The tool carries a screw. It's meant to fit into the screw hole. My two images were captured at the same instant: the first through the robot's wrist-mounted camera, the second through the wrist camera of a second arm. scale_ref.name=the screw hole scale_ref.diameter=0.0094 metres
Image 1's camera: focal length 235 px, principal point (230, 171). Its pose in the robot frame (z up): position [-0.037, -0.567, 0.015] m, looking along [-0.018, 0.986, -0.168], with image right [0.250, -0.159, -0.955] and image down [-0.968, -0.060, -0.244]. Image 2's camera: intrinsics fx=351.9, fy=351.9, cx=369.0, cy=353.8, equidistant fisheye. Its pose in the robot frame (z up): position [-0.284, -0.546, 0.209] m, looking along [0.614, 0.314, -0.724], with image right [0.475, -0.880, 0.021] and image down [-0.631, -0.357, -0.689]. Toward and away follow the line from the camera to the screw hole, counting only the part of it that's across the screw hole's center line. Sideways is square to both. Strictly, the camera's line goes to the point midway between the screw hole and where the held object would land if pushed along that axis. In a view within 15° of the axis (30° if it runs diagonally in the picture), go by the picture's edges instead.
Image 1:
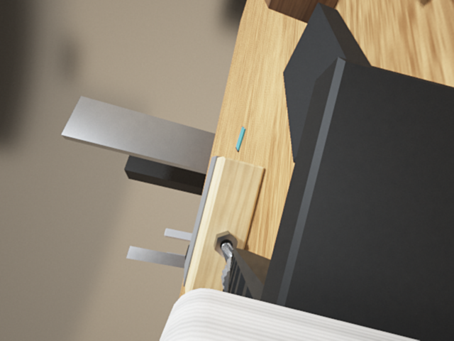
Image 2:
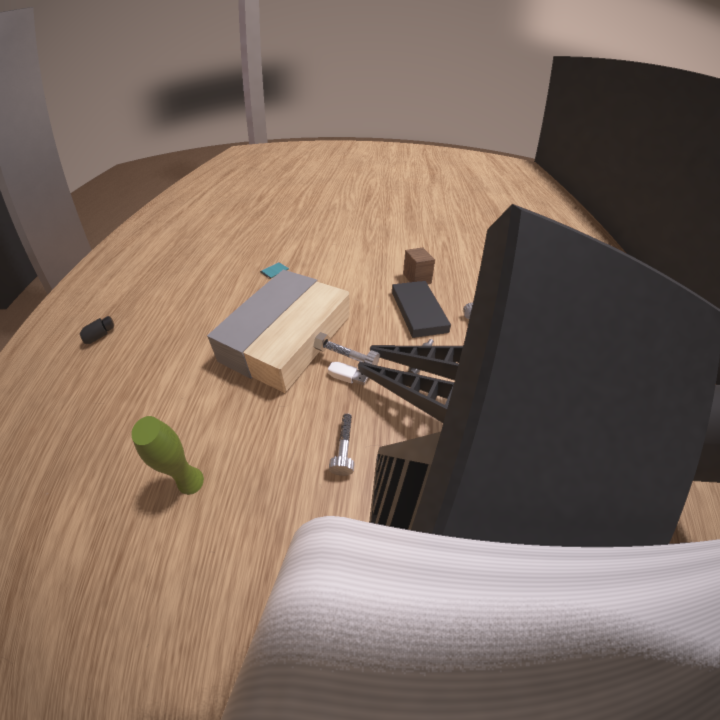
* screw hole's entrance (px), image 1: (226, 245)
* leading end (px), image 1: (226, 248)
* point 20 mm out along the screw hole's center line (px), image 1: (231, 256)
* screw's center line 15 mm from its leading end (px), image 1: (230, 256)
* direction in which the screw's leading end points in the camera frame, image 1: [-0.16, -0.03, 0.99]
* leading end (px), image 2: (327, 344)
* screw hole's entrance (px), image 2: (325, 343)
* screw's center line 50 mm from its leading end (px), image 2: (375, 363)
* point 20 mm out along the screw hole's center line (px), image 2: (343, 350)
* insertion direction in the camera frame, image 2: [-0.89, -0.34, 0.30]
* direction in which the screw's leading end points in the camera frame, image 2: [-0.89, -0.34, 0.30]
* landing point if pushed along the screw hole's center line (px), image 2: (325, 343)
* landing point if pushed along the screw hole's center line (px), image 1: (226, 246)
